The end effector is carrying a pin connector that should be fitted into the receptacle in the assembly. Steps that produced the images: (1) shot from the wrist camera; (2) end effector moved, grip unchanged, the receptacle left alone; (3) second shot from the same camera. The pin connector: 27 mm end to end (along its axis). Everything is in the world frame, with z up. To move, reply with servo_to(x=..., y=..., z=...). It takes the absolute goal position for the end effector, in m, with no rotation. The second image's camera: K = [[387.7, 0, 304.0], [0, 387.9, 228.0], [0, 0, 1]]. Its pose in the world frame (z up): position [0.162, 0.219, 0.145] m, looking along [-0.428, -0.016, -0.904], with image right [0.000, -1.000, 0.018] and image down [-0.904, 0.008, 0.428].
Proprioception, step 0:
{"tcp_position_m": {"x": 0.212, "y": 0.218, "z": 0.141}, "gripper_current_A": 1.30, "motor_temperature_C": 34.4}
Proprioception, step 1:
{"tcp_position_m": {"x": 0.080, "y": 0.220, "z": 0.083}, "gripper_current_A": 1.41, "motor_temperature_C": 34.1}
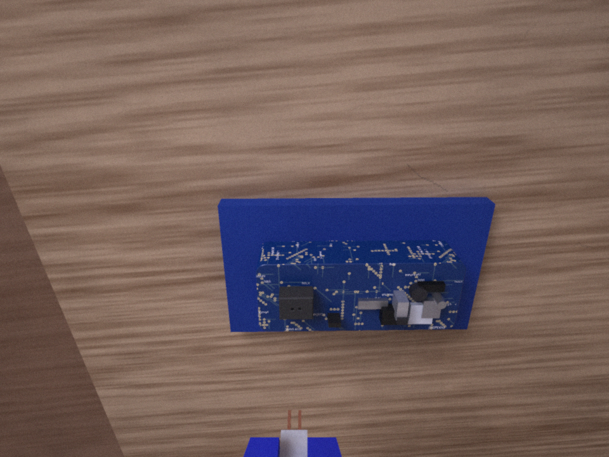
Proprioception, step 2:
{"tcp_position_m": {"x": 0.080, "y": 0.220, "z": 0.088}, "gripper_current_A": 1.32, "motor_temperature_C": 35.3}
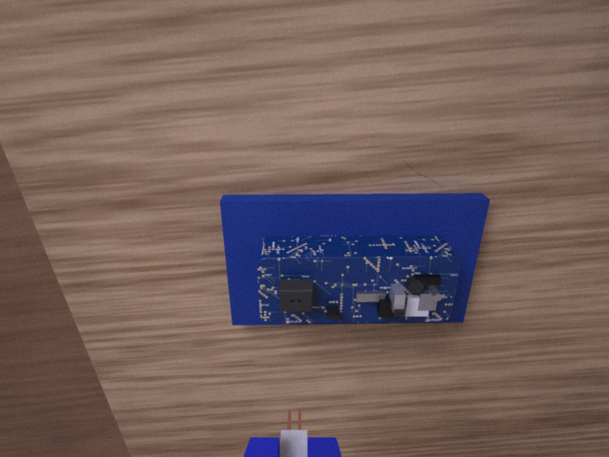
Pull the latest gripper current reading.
1.32 A
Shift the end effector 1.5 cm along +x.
servo_to(x=0.095, y=0.220, z=0.088)
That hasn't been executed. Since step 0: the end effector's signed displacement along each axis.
{"x": -0.132, "y": 0.002, "z": -0.053}
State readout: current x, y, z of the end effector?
{"x": 0.080, "y": 0.220, "z": 0.088}
